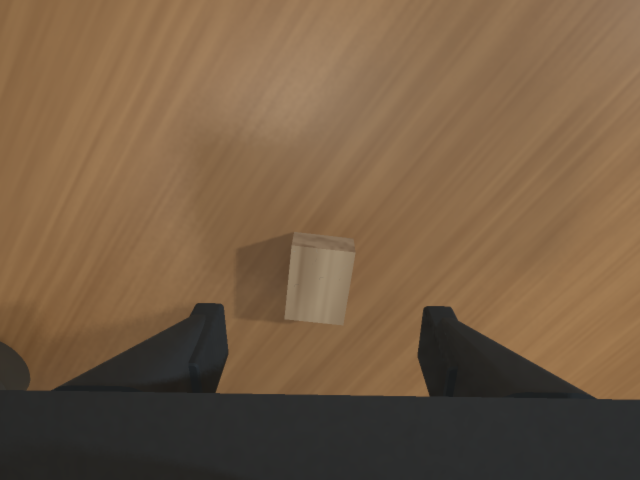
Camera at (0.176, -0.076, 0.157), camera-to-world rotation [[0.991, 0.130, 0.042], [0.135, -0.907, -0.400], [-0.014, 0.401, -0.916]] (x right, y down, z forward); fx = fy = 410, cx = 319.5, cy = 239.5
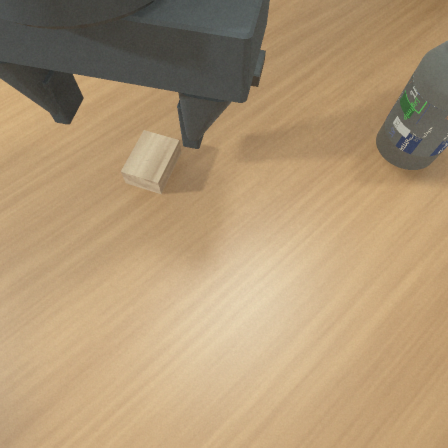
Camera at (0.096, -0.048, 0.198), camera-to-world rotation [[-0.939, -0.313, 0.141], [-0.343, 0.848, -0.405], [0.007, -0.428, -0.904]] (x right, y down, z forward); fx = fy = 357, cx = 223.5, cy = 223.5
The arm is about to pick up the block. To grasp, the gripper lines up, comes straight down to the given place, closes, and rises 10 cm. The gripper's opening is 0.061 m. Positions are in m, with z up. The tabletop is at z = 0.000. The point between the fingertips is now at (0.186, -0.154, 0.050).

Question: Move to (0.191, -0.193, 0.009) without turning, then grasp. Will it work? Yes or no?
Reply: No
